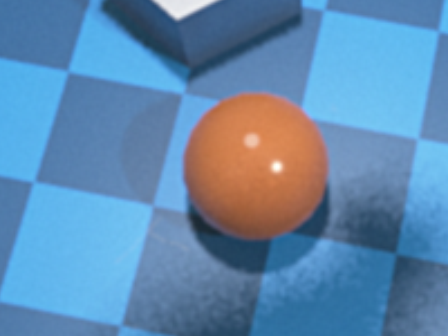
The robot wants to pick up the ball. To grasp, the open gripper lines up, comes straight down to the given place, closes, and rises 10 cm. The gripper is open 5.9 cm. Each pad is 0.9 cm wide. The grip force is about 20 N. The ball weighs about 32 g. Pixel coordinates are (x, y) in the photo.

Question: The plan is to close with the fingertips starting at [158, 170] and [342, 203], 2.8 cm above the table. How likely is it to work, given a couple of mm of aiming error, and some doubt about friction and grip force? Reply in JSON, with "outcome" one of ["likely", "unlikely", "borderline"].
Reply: {"outcome": "likely"}
